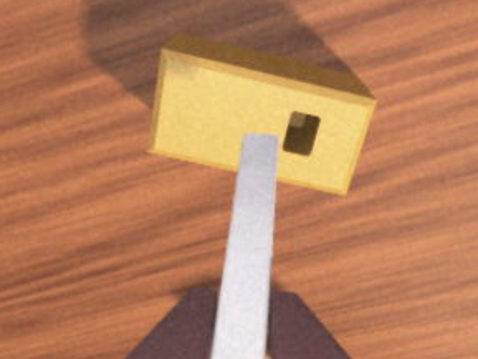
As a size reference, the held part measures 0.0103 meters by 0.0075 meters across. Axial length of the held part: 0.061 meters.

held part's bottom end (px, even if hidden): (260, 154)
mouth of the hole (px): (301, 134)
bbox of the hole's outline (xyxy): [281, 110, 321, 157]
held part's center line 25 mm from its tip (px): (252, 226)
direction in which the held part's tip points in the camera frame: [0.08, -0.70, 0.71]
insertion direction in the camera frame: [0.02, -0.51, 0.86]
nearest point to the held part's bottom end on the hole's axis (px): (310, 169)
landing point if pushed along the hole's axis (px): (259, 121)
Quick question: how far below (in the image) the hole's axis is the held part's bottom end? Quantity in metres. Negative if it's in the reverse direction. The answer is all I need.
-0.003
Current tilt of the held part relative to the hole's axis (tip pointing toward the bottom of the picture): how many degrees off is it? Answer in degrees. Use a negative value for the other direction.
-14
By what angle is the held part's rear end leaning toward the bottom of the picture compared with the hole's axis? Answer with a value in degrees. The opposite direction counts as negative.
14
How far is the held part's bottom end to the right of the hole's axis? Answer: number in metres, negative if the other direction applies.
-0.011
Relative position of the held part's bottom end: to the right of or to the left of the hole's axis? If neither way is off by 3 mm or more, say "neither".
left
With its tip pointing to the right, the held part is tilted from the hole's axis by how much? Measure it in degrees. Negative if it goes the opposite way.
3
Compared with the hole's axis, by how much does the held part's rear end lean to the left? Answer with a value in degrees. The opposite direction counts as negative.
3
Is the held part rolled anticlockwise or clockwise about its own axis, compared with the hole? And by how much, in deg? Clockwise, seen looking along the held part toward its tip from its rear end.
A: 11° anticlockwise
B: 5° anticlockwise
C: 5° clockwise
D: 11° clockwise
A
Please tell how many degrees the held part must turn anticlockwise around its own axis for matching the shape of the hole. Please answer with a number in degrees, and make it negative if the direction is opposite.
-11
